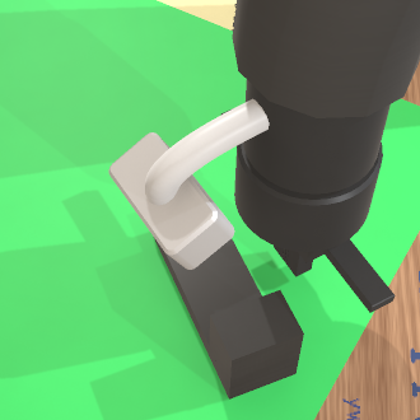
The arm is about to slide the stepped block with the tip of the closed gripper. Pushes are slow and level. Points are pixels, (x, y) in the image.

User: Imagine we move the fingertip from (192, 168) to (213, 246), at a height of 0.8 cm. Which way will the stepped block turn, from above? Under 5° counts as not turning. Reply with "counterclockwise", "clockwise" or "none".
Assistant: none

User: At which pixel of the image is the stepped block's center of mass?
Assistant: (234, 313)

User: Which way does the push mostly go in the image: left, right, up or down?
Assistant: down
